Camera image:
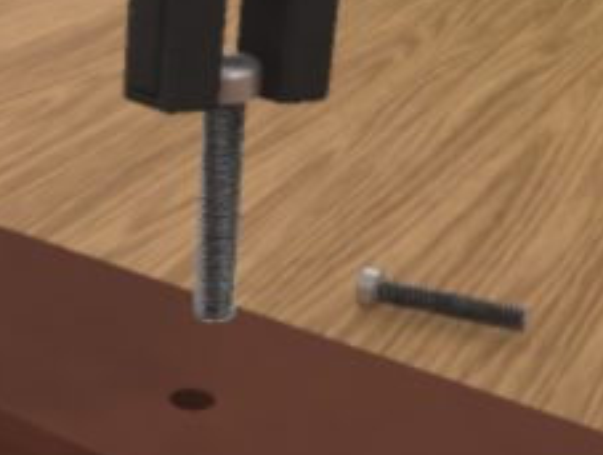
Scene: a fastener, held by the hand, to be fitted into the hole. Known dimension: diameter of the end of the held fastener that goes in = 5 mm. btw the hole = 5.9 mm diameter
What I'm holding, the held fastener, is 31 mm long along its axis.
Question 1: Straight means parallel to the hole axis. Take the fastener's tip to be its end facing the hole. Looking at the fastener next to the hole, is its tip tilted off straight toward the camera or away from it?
Its tip is tilted off away from the camera.
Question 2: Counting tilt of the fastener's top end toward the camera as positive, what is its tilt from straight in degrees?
5°
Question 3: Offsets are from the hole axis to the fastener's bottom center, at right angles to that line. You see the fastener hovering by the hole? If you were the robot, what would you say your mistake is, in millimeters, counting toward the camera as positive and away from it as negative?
-1.7 mm
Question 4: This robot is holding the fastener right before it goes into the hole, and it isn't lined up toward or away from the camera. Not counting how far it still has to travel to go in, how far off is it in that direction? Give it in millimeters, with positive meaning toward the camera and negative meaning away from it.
-1.7 mm
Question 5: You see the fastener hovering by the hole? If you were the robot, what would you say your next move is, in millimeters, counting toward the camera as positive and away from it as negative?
+1.7 mm
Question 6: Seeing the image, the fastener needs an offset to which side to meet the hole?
The left
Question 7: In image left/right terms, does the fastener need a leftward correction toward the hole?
Yes
